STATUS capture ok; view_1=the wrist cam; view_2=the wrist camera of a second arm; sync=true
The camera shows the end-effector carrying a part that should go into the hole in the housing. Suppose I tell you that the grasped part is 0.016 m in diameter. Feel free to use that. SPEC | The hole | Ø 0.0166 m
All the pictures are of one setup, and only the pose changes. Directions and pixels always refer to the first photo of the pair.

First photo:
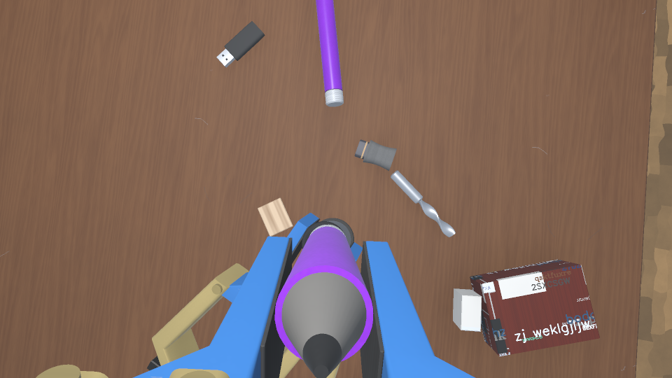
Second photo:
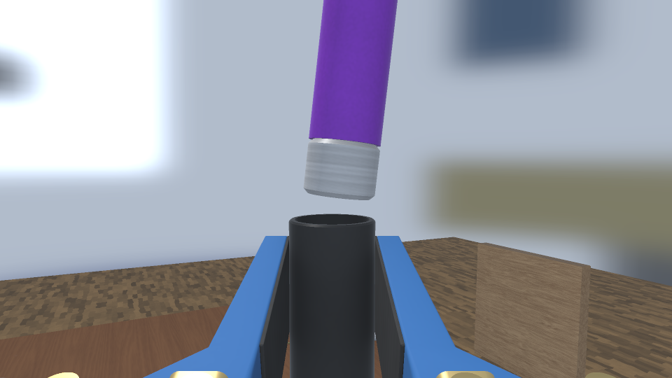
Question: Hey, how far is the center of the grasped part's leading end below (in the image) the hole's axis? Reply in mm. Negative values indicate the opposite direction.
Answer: -0.3
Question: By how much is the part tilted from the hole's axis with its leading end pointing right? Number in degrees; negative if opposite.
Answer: -5
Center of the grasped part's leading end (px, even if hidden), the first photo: [327, 244]

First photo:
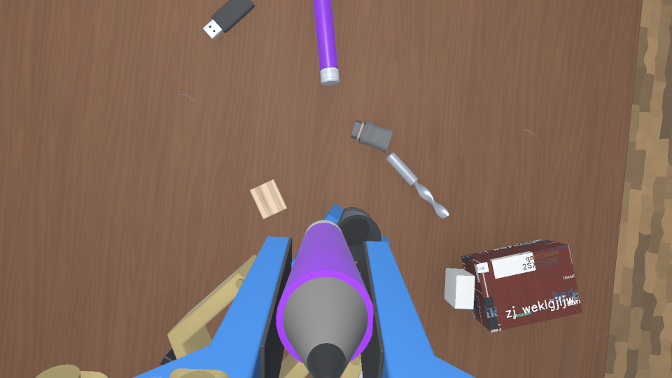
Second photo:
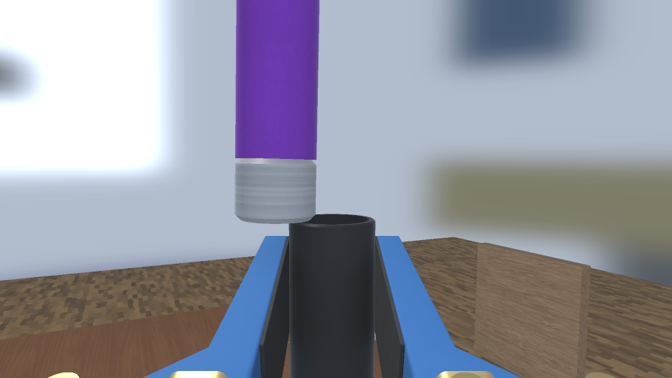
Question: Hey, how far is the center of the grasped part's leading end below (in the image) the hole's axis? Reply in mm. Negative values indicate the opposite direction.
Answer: +0.4
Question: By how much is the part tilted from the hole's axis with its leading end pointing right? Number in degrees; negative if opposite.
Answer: -1
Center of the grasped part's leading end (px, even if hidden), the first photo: [323, 239]

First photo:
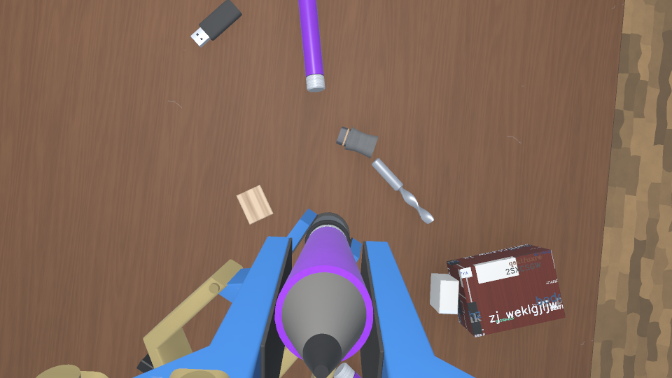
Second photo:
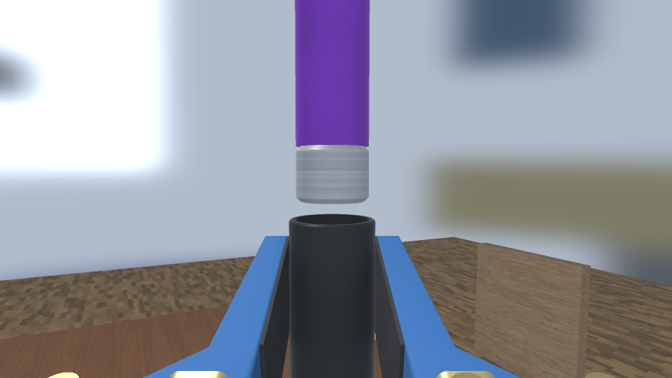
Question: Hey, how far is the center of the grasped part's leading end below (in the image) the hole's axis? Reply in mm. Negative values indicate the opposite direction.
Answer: +0.1
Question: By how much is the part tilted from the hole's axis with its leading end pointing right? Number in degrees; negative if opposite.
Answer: 0
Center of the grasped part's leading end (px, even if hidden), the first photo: [327, 244]

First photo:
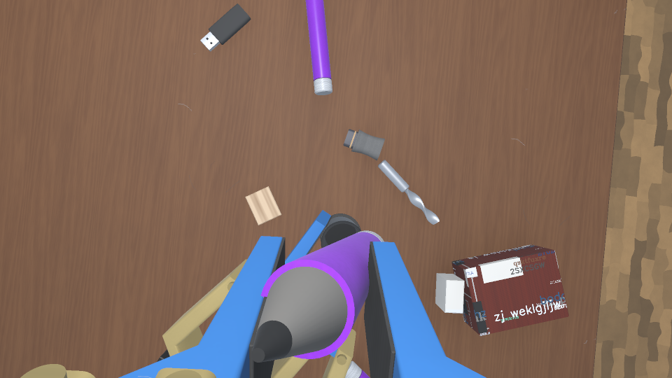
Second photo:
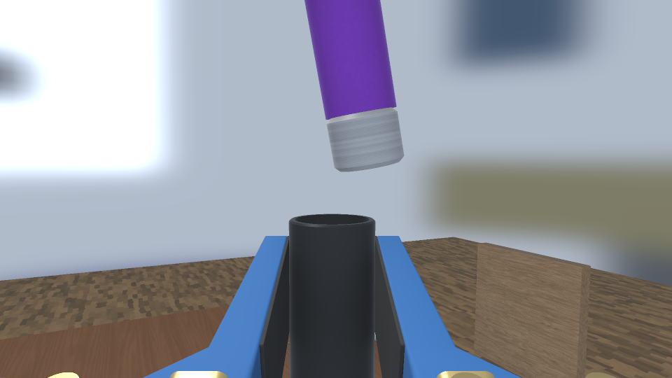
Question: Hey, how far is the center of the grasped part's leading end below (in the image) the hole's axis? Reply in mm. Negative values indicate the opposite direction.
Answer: +1.7
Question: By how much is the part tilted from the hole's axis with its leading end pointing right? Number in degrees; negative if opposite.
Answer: +11
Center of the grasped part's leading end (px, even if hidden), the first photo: [366, 250]
